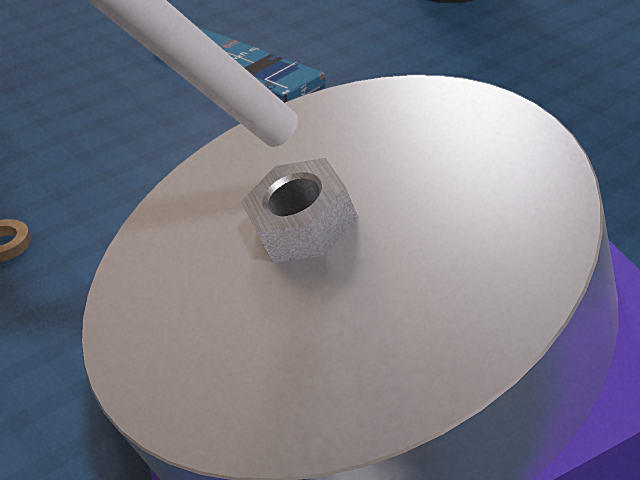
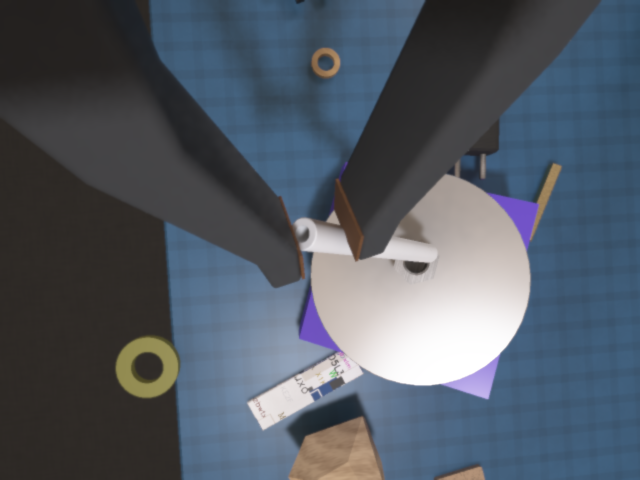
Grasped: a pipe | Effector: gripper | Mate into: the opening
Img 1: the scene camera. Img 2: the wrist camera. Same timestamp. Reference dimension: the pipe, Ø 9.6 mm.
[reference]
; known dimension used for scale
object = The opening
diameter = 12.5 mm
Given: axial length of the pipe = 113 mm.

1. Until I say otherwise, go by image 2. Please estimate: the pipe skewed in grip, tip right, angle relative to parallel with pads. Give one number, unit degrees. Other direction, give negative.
37
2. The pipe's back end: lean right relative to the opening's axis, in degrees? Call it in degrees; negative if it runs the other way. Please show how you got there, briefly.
Tip at (428, 253)
50 mm back along its center line: (389, 247)
If it were straight, that would be at (436, 250)
The difference has a component of 46.1 px left
At about 2.53 px/mm, that's 46.1 / 2.53 = 18.2 mm
Its back end leans asin(18.2 / 50) = 21° that way, so its tip points right
Final answer: -21
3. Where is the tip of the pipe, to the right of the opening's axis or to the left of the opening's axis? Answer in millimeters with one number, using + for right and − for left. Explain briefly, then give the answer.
Tip at (428, 253), opening at (416, 262)
Gap along the axis ≈ 13.3 mm
Pushed straight in, it lands at (426, 253)
Its miss has a component of 10.9 px right
Scale that way ≈ 1.88 px/mm
Offset = 10.9 / 1.88 = 5.8 mm
Final answer: 5.8
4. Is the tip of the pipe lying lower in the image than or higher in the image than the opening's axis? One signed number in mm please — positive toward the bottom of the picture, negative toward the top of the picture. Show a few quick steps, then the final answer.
Tip at (428, 253), opening at (416, 262)
Gap along the axis ≈ 13.3 mm
Pushed straight in, it lands at (426, 253)
Its miss has a component of 8.1 px toward the top of the picture
Scale that way ≈ 1.82 px/mm
Offset = 8.1 / 1.82 = 4.5 mm
Final answer: -4.5
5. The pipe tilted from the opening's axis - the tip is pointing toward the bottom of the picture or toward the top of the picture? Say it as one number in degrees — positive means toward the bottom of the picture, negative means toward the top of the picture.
2
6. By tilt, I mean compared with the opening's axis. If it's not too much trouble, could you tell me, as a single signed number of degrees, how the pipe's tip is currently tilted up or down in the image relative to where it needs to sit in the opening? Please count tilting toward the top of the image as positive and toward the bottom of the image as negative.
-2°
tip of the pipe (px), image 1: (281, 128)
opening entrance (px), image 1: (291, 193)
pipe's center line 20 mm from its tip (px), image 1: (221, 78)
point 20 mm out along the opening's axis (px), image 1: (259, 126)
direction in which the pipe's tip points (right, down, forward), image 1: [0.59, 0.44, 0.68]
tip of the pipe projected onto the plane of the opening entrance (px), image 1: (300, 172)
